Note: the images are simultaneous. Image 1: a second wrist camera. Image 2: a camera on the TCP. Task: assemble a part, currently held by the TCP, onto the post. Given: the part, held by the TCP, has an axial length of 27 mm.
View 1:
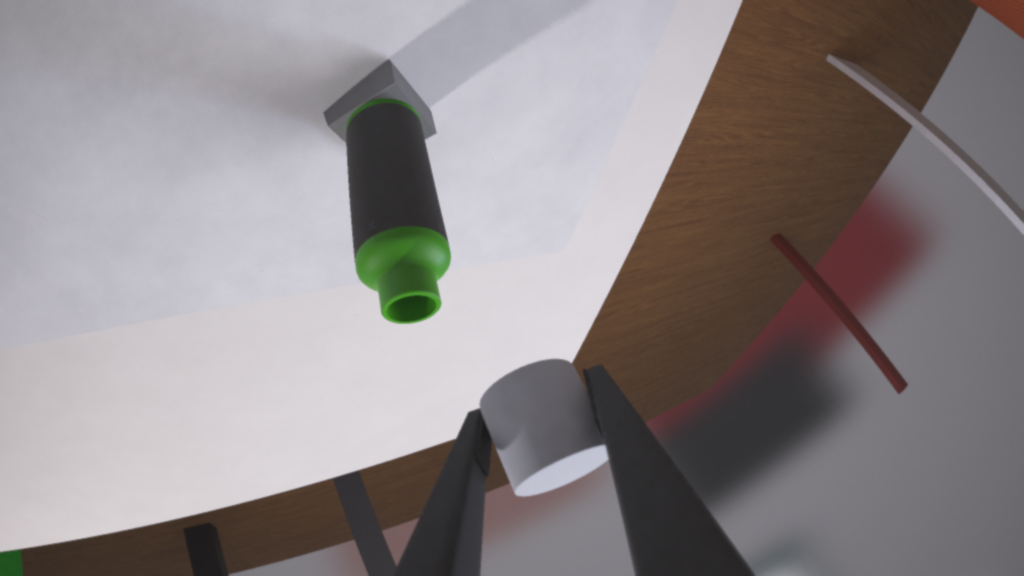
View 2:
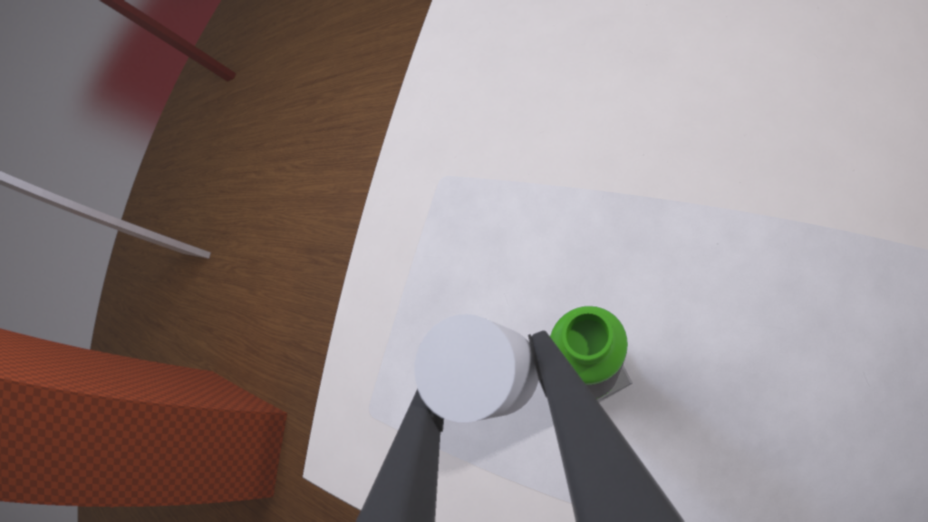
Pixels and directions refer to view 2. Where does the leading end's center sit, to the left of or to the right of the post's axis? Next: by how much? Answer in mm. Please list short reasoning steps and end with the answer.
Leading end at (495, 371), post at (587, 334)
Gap along the axis ≈ 47.2 mm
Pushed straight on, it lands at (519, 388)
Its miss has a component of 71.2 px to the left
Scale that way ≈ 2.32 px/mm
Offset = 71.2 / 2.32 = 30.7 mm
So: left, 30.7 mm

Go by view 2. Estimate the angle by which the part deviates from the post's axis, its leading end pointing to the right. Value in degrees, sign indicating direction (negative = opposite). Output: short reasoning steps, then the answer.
Leading end at (495, 371)
20 mm back along its center line: (472, 369)
If it were straight, that would be at (480, 361)
The difference has a component of 8.2 px to the left
At about 3.4 px/mm, that's 8.2 / 3.4 = 2.4 mm
Its tail end leans asin(2.4 / 20) = 7° that way, so its leading end points to the right
So: 7

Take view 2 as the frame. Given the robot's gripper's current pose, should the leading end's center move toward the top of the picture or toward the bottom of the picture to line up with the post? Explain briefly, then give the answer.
Leading end at (495, 371), post at (587, 334)
Gap along the axis ≈ 47.2 mm
Pushed straight on, it lands at (519, 388)
Its miss has a component of 48.3 px toward the bottom of the picture
Scale that way ≈ 2.29 px/mm
Offset = 48.3 / 2.29 = 21.1 mm
So: up

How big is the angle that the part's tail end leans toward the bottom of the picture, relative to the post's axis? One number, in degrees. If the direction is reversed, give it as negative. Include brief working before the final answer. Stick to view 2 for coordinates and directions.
Leading end at (495, 371)
20 mm back along its center line: (472, 369)
If it were straight, that would be at (480, 361)
The difference has a component of 7.5 px toward the bottom of the picture
At about 3.43 px/mm, that's 7.5 / 3.43 = 2.2 mm
Its tail end leans asin(2.2 / 20) = 6° that way, so its leading end points toward the top of the picture
So: 6
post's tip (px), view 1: (411, 309)
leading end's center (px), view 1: (527, 388)
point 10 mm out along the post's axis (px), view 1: (416, 332)
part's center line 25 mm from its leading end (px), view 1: (562, 464)
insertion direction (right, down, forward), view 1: [-0.26, -0.83, 0.49]
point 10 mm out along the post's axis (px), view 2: (587, 328)
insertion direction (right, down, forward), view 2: [0.28, 0.37, 0.88]
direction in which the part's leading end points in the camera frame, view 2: [0.39, 0.25, 0.88]
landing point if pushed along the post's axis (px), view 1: (488, 257)

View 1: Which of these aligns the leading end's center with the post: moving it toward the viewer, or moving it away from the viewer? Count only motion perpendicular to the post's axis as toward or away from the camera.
away

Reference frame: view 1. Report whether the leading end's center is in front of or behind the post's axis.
in front
